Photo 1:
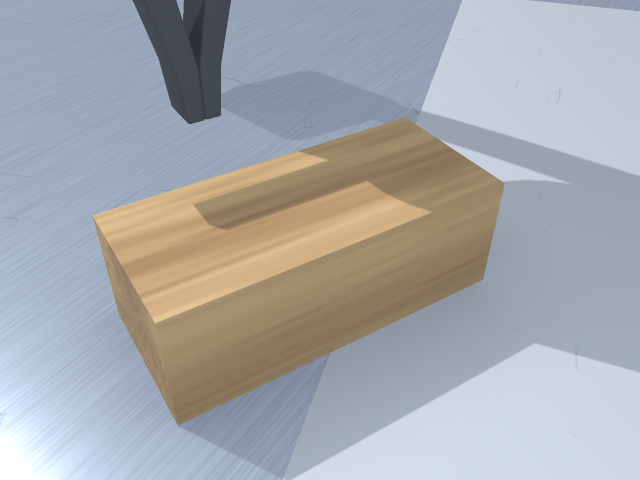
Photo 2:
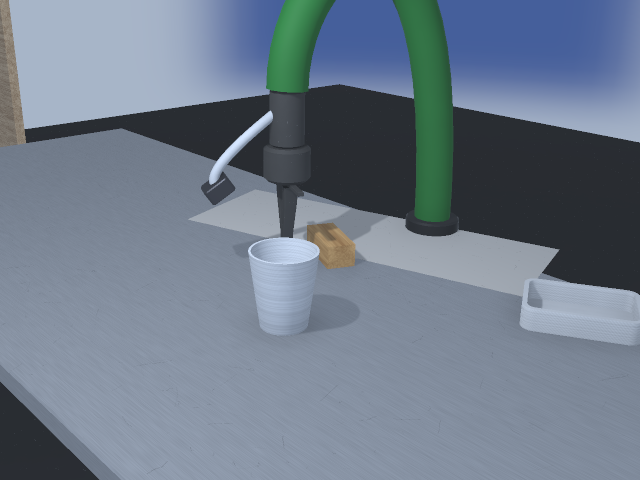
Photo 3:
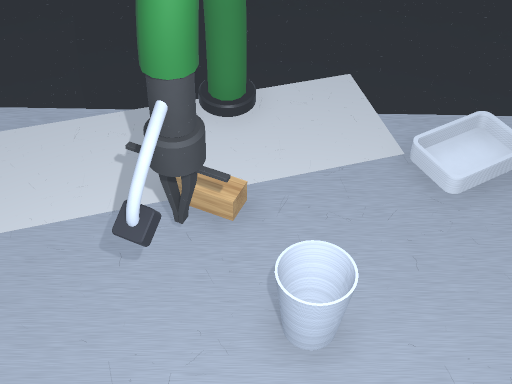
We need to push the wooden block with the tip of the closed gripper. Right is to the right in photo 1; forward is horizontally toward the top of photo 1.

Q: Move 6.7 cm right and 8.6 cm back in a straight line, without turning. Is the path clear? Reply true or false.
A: false
